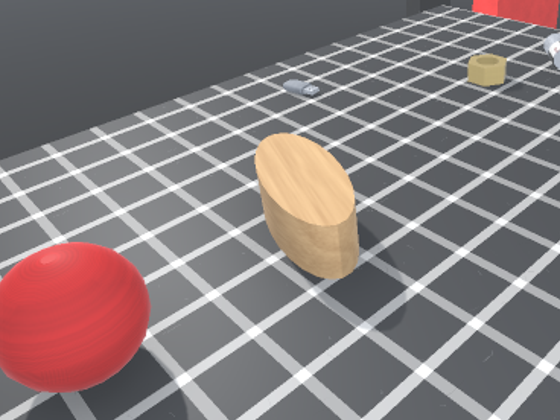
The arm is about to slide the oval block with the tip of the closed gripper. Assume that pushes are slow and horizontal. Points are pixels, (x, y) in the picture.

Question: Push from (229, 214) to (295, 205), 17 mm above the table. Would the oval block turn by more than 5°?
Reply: No
